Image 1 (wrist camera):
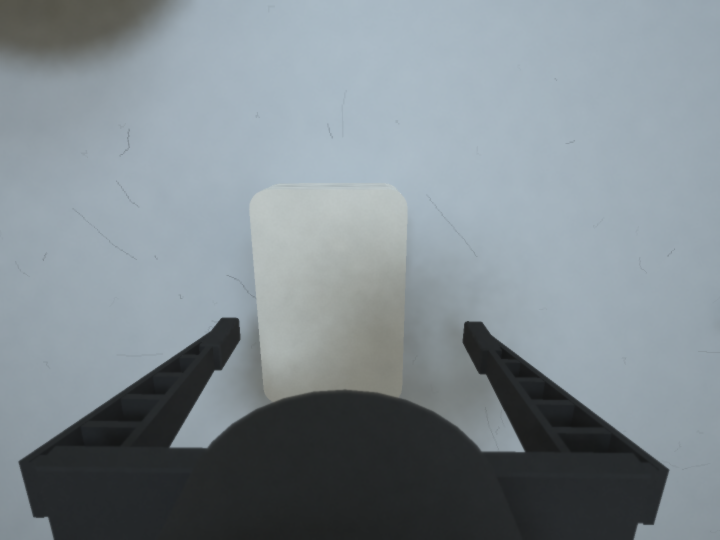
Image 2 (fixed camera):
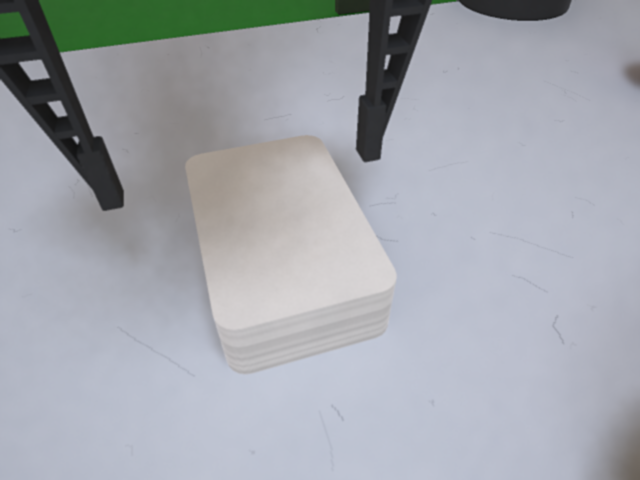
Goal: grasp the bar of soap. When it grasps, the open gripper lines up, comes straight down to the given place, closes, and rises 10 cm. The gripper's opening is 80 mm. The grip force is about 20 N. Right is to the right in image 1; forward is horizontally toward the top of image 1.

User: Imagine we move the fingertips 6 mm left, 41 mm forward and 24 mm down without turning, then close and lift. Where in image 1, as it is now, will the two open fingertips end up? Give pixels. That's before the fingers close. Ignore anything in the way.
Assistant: (233, 206) and (440, 209)

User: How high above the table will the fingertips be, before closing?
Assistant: 18 mm

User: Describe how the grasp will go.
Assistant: It's held firmly, and lifts cleanly.

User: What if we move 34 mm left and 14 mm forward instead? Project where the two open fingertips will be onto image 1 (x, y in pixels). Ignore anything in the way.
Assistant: (140, 291) and (370, 294)
